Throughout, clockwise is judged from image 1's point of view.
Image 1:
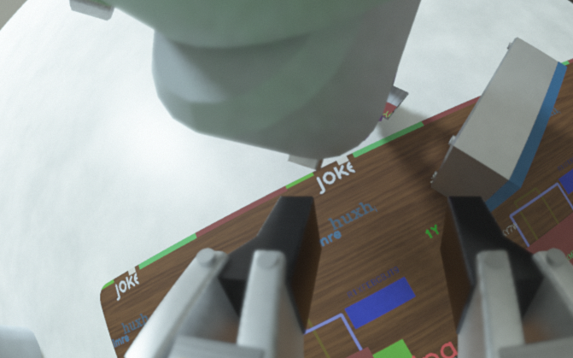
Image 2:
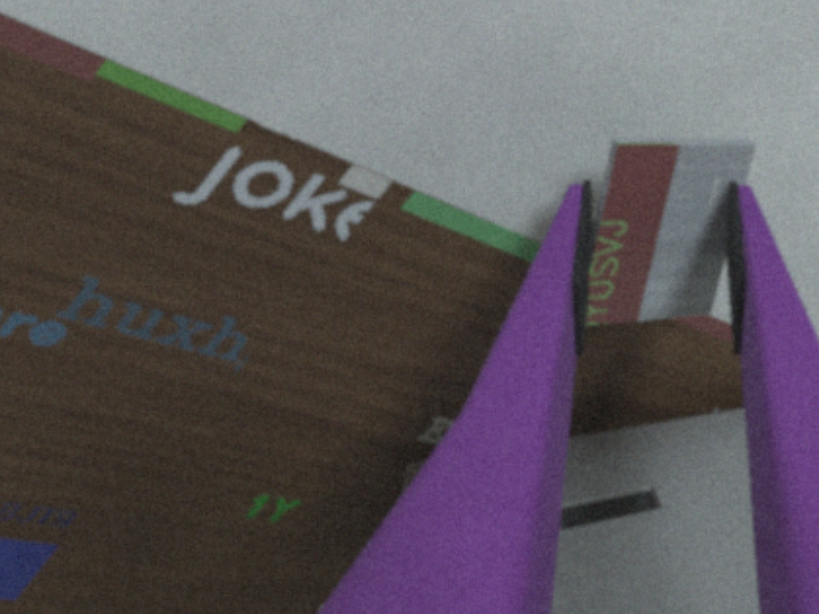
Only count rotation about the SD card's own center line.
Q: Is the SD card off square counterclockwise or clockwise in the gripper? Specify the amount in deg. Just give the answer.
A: clockwise, 24.2 deg
